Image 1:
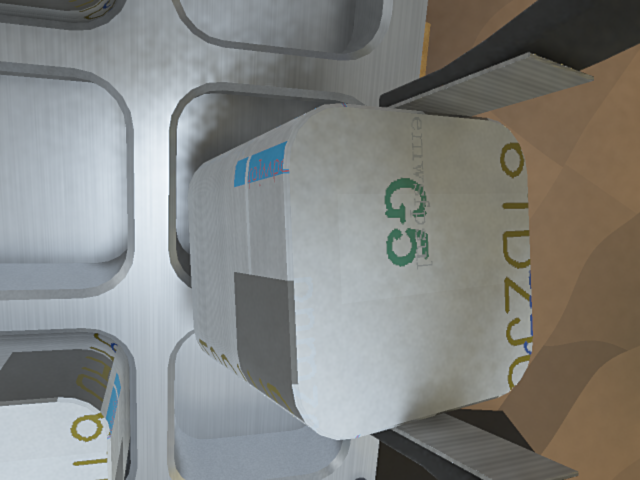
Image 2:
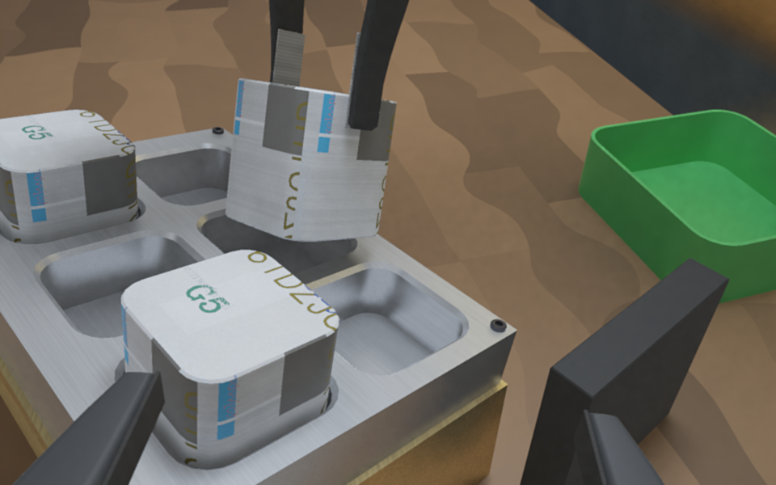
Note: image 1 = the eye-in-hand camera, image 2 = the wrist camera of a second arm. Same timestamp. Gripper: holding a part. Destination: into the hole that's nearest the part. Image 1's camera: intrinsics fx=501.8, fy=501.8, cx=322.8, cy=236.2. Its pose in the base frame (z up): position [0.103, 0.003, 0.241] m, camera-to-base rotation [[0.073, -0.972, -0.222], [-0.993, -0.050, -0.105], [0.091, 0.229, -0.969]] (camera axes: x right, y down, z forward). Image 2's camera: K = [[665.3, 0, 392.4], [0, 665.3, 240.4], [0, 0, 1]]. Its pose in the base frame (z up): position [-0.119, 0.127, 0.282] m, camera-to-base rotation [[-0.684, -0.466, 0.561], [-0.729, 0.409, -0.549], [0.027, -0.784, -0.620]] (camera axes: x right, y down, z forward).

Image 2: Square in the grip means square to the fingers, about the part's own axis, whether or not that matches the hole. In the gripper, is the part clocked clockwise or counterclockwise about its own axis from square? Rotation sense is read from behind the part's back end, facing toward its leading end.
Counterclockwise
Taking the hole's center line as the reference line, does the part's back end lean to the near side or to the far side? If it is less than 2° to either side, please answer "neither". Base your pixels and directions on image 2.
Far side
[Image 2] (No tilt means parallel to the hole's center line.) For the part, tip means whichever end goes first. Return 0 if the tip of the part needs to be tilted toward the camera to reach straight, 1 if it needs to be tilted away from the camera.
1
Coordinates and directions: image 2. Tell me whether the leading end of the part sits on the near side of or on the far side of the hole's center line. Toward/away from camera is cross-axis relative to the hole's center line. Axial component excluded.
Near side
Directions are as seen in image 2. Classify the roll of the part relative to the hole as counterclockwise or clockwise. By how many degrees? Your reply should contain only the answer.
Counterclockwise, 1°
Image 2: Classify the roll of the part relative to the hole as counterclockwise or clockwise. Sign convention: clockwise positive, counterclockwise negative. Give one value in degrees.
-1
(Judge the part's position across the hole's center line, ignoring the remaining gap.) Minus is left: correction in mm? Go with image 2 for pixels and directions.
-10.1 mm
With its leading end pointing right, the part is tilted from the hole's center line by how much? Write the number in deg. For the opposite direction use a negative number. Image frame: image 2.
-1
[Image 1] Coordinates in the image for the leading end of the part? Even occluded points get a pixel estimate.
(287, 255)
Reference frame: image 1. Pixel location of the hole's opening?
(277, 195)
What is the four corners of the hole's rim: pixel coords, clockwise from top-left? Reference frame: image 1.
(177, 85), (376, 103), (359, 285), (175, 289)
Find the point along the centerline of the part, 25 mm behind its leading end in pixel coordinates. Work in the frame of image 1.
(334, 258)
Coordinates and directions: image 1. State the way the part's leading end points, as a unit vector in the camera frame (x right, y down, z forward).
[-0.48, 0.01, 0.87]
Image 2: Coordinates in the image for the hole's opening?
(278, 232)
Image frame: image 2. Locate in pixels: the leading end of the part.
(302, 224)
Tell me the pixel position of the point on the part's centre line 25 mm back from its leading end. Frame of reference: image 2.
(309, 166)
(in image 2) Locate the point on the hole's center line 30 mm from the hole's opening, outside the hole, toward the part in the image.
(283, 172)
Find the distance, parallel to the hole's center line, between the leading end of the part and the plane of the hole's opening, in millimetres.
11.3 mm
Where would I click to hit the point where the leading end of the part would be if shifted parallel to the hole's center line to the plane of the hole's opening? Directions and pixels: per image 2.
(300, 247)
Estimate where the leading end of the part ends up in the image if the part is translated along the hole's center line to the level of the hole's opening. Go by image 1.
(279, 244)
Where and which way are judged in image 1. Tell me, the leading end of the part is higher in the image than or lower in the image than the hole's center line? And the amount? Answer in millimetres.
Lower, 14.3 mm
